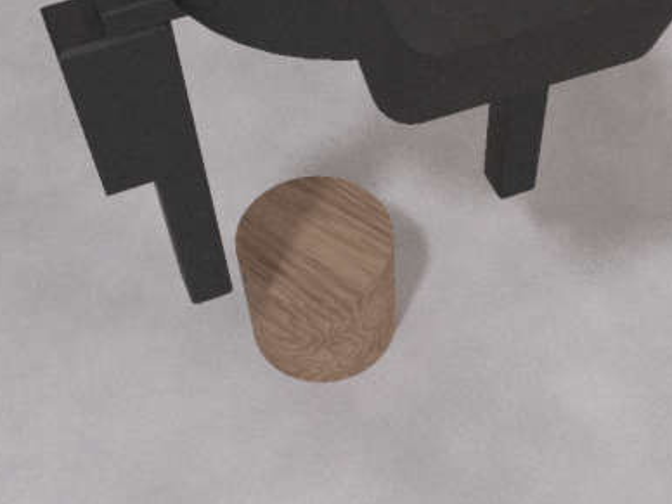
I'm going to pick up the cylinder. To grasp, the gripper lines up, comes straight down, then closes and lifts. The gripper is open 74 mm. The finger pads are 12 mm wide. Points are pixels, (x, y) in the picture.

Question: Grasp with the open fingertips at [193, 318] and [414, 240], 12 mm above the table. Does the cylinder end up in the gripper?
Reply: Yes
